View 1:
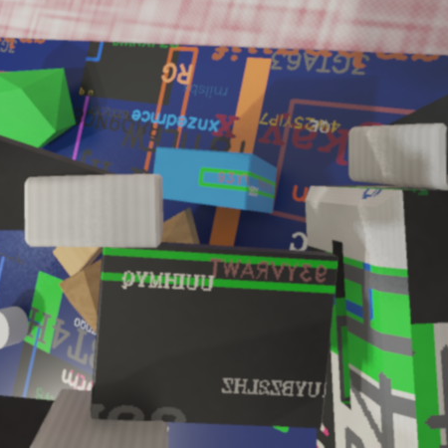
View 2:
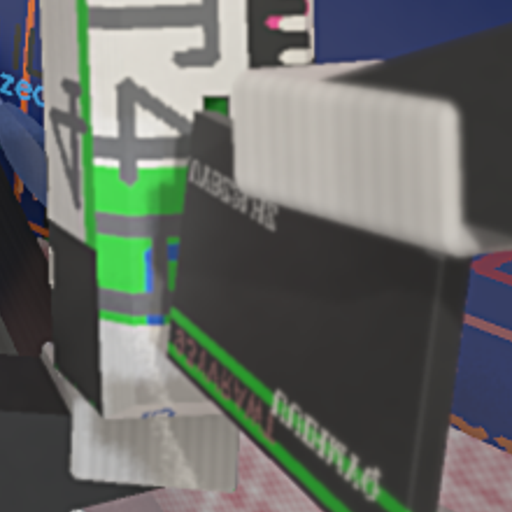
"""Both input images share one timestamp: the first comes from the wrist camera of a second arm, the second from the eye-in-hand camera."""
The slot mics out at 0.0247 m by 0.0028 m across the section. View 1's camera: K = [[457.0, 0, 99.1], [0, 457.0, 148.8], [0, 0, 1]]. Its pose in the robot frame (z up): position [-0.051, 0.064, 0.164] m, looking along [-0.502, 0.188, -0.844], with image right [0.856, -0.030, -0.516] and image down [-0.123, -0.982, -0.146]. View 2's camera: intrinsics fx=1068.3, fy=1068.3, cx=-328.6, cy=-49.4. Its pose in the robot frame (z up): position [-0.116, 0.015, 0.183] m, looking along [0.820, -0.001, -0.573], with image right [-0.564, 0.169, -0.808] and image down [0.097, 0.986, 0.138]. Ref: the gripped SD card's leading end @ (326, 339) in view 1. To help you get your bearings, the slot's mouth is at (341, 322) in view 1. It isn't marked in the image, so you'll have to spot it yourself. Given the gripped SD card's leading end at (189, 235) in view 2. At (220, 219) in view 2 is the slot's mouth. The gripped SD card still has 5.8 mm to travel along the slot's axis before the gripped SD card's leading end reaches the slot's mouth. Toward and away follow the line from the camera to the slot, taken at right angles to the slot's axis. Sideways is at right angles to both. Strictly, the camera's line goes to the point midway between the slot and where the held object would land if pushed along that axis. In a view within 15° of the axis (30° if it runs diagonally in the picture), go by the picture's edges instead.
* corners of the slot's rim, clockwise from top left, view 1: (332, 239), (342, 242), (351, 410), (340, 401)
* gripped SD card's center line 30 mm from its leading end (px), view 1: (111, 328)
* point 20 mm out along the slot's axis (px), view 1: (212, 328)
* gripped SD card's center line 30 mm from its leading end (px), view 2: (415, 395)
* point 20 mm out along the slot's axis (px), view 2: (350, 280)
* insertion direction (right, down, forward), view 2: [-0.01, 0.00, 1.00]
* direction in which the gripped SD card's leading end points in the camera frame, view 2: [-0.02, -0.09, 1.00]
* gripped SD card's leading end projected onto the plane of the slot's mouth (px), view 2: (160, 219)
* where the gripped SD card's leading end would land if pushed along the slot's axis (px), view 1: (366, 337)
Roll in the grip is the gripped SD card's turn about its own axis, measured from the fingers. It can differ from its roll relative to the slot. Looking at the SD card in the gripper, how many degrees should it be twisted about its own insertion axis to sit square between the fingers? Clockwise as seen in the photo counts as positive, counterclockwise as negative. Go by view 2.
-6°
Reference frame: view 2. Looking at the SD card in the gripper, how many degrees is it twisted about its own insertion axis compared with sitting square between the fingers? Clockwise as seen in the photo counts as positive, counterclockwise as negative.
6°
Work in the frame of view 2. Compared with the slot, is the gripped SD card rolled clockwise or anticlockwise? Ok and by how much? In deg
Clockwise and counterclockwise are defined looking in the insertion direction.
clockwise, 6°
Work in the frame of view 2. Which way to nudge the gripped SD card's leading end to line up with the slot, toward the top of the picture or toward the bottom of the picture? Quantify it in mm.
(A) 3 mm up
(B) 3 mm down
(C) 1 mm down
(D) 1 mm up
A
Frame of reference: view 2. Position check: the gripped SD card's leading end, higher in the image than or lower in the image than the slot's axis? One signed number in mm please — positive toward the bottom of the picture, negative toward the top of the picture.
3
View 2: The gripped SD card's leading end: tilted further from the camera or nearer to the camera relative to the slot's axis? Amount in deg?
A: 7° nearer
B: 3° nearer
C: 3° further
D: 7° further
B
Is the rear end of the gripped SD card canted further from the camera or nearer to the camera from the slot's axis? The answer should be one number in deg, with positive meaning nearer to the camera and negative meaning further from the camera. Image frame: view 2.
-3
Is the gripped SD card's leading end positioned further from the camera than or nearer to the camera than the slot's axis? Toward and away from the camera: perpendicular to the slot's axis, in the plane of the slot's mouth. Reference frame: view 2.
nearer
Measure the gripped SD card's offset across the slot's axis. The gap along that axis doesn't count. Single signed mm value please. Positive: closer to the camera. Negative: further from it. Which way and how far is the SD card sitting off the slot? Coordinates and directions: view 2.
5
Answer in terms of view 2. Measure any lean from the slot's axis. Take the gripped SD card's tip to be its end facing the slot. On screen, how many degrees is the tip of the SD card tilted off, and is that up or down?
5°, up
